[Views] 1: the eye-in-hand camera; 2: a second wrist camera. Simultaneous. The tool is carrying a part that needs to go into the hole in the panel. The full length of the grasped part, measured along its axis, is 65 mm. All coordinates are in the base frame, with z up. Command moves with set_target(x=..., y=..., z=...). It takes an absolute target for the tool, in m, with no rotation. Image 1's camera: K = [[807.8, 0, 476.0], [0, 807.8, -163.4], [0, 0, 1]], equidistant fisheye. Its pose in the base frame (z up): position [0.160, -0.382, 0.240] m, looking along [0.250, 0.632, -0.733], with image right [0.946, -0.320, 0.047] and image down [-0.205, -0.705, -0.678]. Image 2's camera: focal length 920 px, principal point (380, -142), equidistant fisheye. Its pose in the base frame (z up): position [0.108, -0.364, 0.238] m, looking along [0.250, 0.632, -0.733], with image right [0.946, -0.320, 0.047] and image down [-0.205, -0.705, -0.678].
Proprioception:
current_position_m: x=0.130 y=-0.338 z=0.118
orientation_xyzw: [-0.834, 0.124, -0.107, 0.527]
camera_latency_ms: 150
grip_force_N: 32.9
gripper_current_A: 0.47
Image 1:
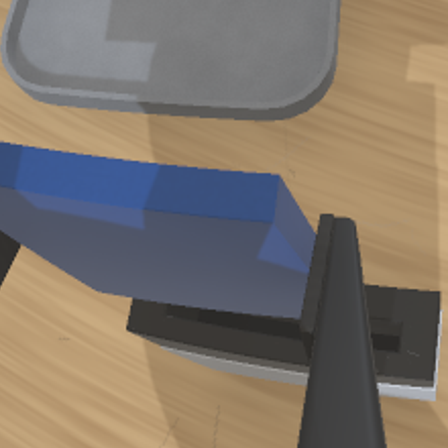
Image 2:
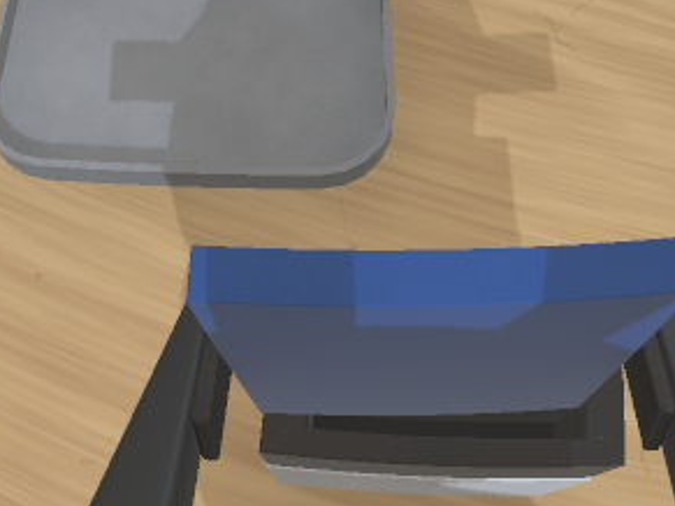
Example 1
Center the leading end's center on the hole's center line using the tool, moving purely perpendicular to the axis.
set_target(x=0.137, y=-0.341, z=0.118)
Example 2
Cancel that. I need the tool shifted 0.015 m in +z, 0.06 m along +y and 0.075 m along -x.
set_target(x=0.055, y=-0.278, z=0.133)
